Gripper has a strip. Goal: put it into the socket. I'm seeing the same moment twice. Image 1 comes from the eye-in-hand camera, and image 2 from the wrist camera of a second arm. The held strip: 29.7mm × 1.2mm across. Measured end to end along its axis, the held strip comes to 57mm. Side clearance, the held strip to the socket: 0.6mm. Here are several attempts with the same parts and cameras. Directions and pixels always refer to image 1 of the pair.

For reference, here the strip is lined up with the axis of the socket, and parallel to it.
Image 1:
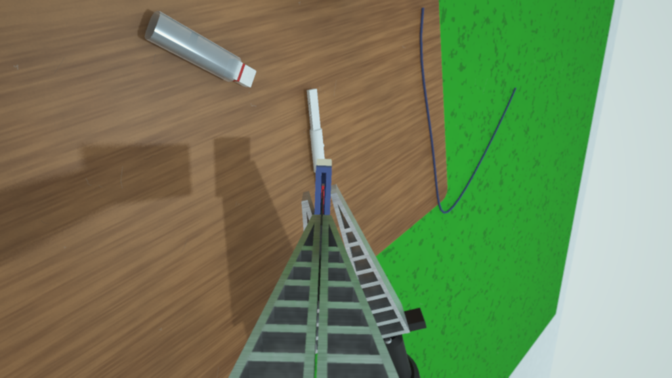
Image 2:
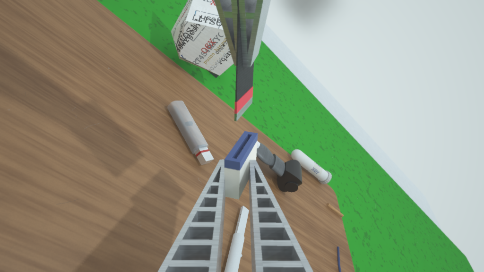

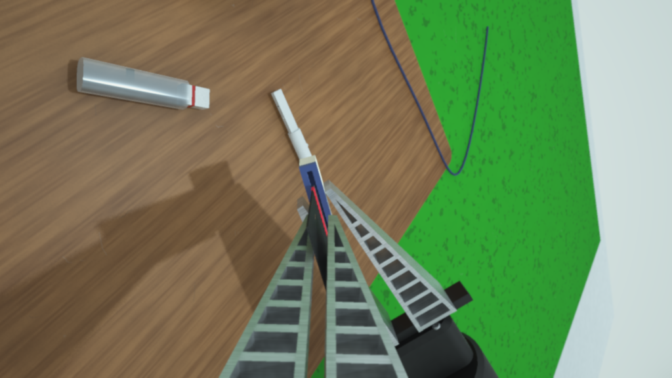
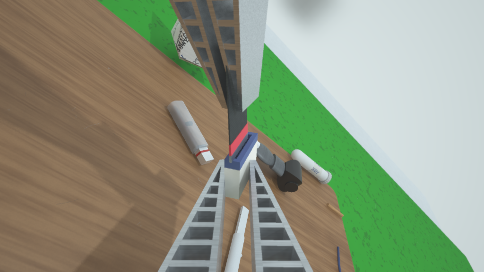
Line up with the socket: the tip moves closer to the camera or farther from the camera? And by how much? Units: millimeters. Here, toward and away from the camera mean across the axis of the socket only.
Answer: closer, 6 mm

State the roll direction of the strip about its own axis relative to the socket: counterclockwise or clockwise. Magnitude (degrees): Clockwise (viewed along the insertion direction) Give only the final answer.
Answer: 0°

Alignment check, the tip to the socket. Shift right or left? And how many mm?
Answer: left, 1 mm
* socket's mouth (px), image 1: [317, 200]
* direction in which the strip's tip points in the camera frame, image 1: [-0.02, -0.27, 0.96]
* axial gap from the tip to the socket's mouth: 0 mm

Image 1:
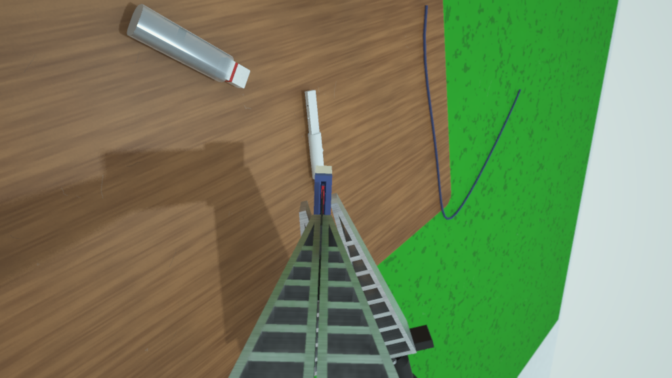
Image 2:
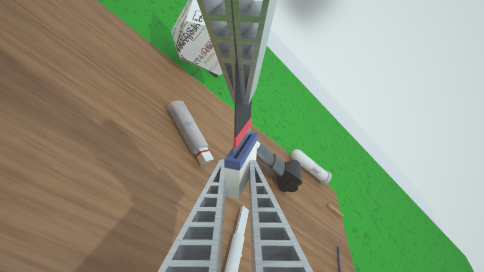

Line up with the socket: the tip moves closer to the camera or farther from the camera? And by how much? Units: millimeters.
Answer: 0 mm

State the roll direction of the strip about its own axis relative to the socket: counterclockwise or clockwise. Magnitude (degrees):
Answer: 0°

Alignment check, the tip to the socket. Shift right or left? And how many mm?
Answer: 0 mm
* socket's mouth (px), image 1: [322, 211]
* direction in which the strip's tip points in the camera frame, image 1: [-0.02, -0.27, 0.96]
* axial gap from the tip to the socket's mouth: 2 mm
